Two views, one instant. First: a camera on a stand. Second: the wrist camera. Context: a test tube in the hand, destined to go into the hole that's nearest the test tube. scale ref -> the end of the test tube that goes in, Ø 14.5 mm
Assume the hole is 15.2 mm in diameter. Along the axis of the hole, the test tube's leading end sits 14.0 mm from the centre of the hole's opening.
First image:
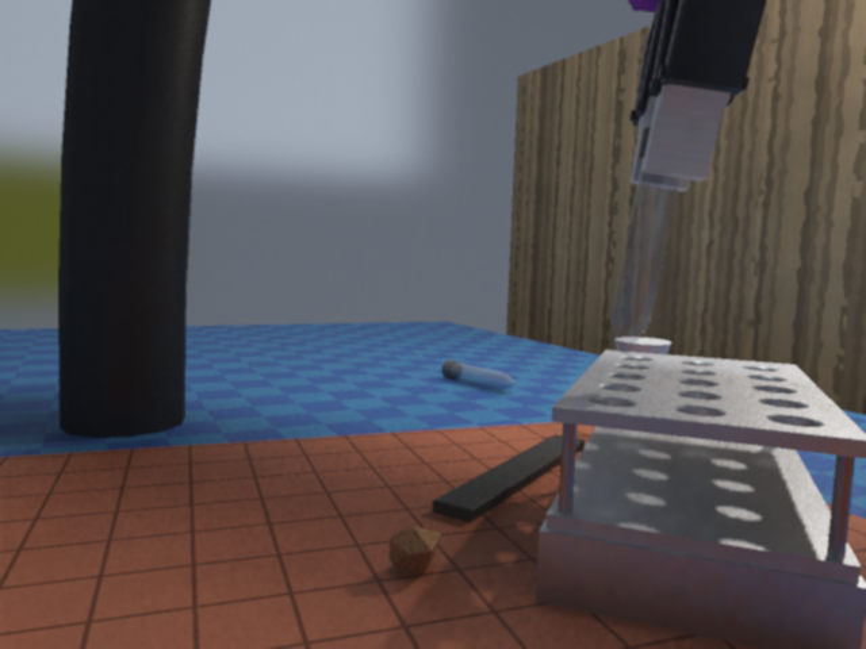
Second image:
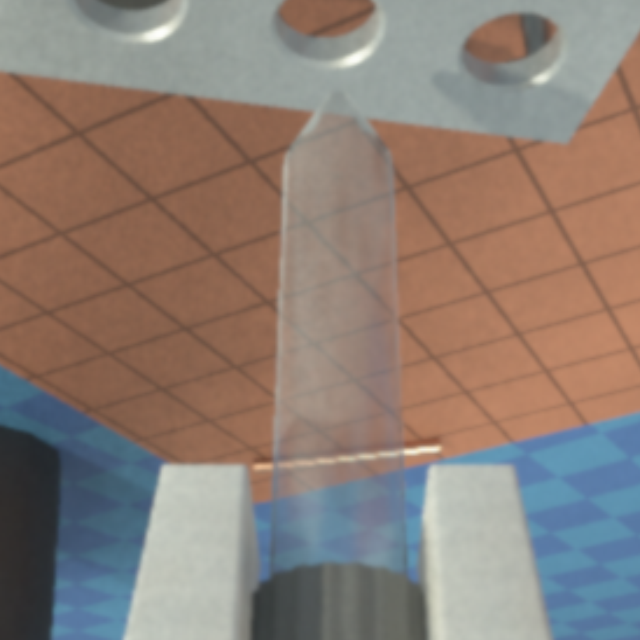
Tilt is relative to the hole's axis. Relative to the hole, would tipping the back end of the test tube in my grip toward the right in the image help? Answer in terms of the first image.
No
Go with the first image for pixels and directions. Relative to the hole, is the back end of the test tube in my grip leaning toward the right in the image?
Yes
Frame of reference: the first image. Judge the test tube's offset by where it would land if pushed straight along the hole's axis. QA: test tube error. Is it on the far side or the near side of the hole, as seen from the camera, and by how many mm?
Near side, 1 mm
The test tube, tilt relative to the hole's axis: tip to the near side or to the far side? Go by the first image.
near side
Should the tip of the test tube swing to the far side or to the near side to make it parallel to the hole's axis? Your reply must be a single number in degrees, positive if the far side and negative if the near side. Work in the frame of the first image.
4
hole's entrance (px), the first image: (620, 387)
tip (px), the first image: (623, 352)
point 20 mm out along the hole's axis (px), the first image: (623, 337)
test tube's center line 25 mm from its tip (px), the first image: (636, 289)
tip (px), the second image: (338, 101)
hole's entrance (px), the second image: (328, 27)
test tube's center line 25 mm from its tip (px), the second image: (338, 234)
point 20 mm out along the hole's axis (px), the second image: (334, 136)
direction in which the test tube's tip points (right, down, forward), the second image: [0.00, -0.84, 0.55]
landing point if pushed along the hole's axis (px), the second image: (333, 26)
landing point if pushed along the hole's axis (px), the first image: (621, 387)
